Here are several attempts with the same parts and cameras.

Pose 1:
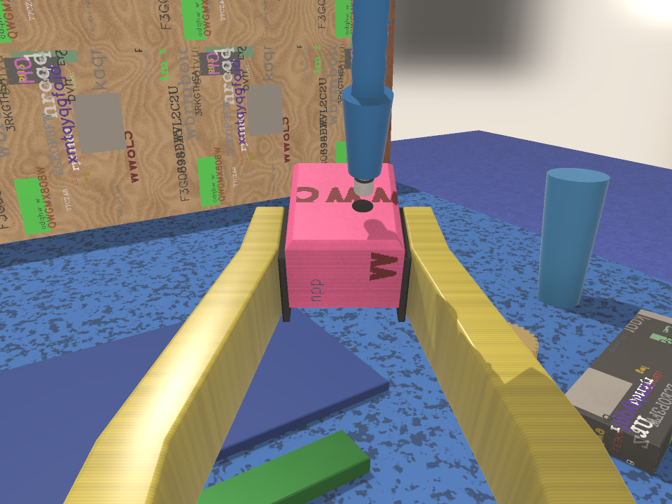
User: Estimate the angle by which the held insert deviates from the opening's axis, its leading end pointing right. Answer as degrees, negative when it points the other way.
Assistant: 0
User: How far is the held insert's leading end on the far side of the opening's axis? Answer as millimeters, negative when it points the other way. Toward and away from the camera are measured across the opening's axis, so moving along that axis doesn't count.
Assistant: -2

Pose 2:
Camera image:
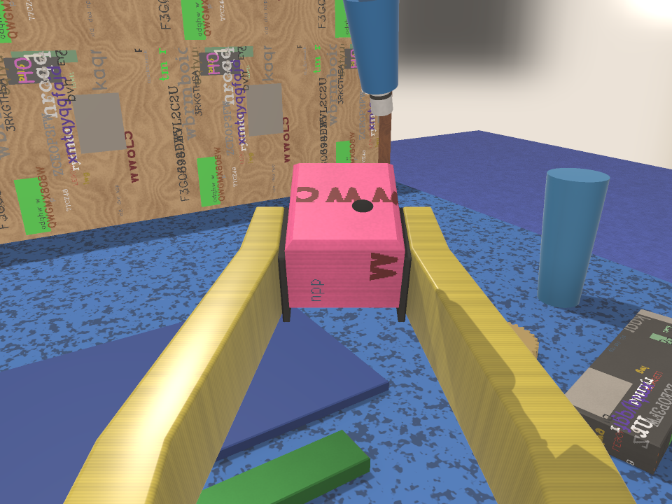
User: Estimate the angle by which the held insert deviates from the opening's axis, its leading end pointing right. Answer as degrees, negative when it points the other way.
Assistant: 8
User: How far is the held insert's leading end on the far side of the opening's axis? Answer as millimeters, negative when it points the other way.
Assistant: 1

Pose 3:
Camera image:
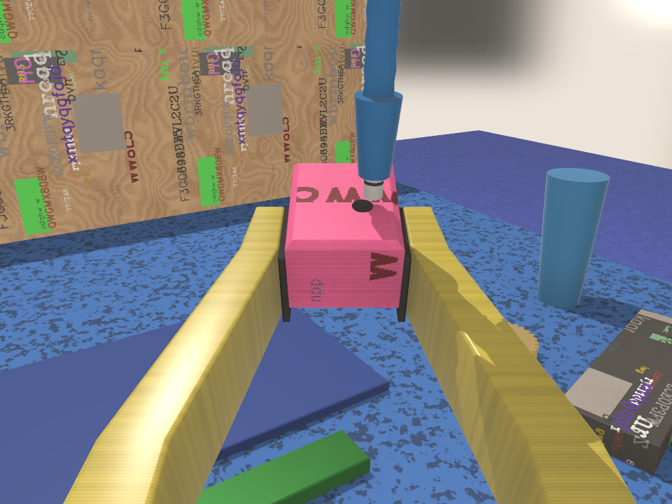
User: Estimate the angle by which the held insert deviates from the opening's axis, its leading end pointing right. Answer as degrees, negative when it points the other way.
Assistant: 0
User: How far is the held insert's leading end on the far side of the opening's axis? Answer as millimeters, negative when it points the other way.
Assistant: 1

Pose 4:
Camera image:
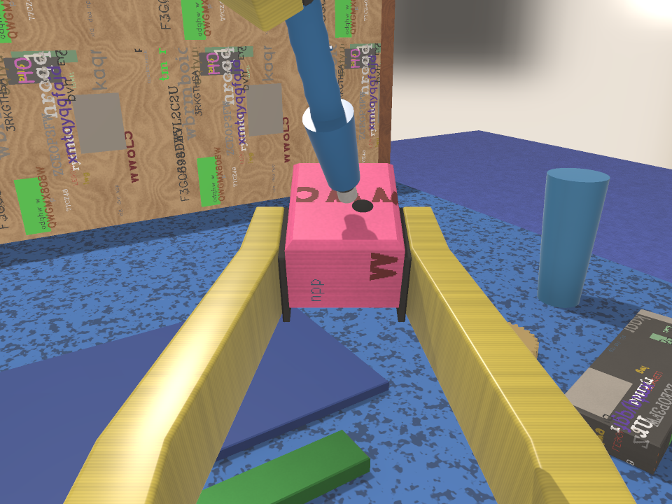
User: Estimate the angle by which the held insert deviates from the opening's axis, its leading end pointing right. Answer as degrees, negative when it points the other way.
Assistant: 10
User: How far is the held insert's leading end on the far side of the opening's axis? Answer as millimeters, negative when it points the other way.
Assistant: -2

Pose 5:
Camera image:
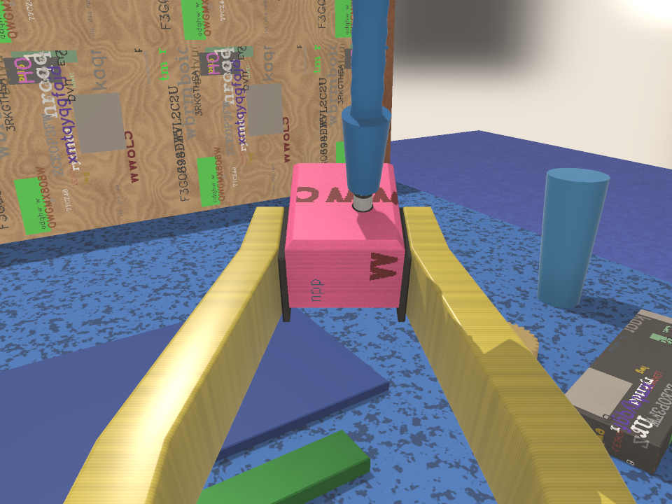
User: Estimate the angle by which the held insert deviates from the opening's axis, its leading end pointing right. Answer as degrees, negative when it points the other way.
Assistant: 0
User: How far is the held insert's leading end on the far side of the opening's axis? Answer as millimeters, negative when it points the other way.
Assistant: 0

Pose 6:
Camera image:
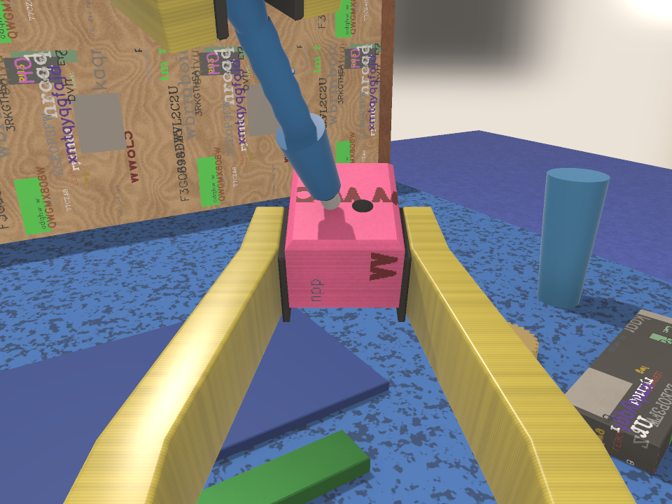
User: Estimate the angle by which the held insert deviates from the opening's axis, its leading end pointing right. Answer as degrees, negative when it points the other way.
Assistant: 15
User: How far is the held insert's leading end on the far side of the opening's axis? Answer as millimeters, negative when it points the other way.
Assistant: -1

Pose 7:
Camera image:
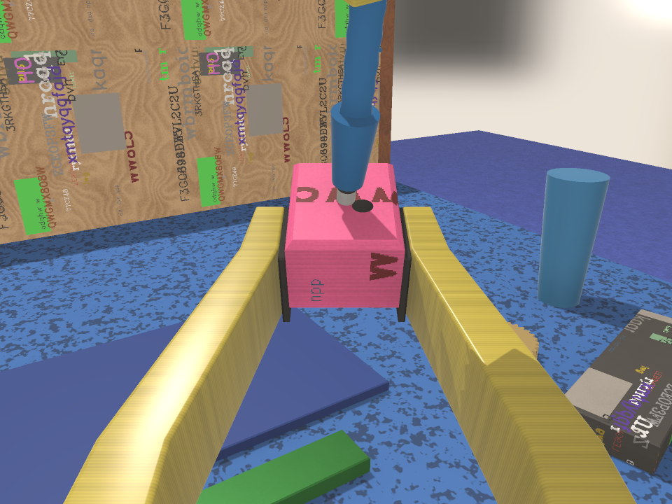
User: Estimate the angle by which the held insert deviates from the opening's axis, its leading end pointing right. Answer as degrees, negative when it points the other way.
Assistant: -4
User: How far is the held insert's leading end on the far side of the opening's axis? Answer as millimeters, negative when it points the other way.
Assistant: 2
